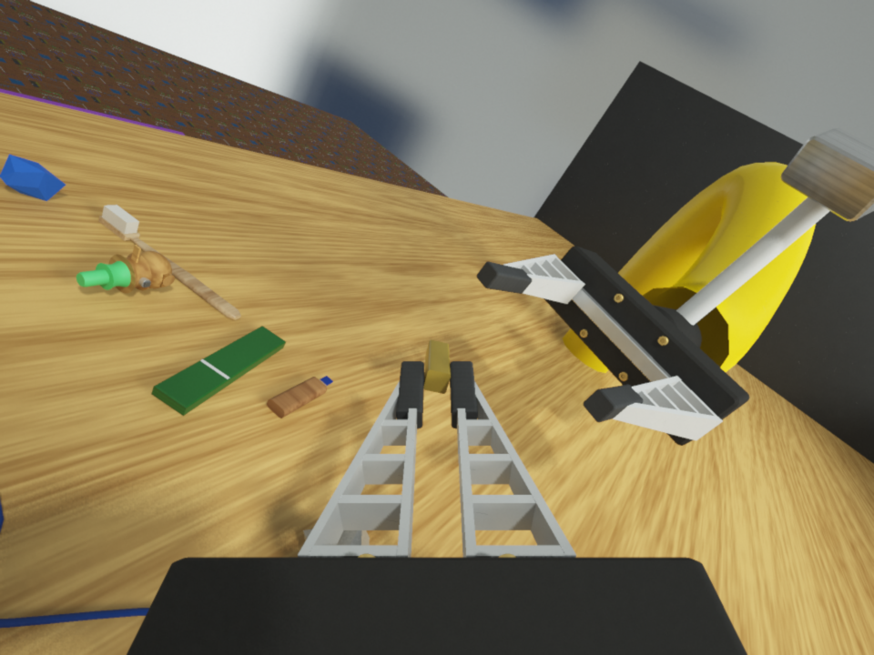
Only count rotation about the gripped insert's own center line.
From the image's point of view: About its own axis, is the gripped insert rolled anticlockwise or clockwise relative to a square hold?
clockwise
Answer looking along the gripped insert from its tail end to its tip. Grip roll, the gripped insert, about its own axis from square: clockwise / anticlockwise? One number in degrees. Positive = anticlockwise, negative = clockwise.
-13
